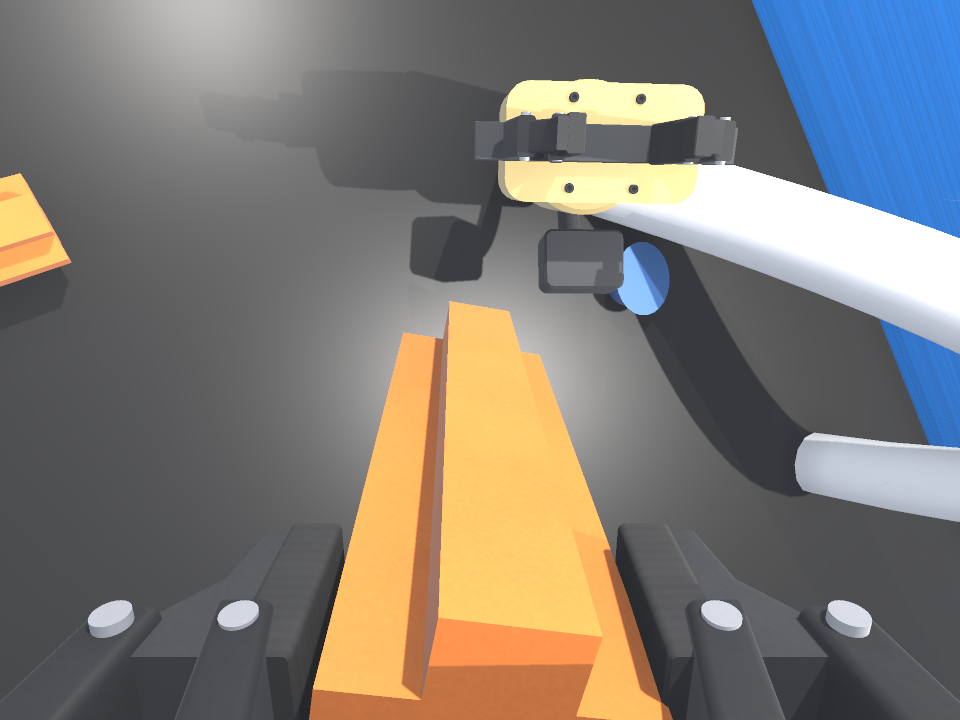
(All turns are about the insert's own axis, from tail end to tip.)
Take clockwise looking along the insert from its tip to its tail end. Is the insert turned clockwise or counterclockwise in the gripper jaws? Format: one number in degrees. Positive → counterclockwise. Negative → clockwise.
+11
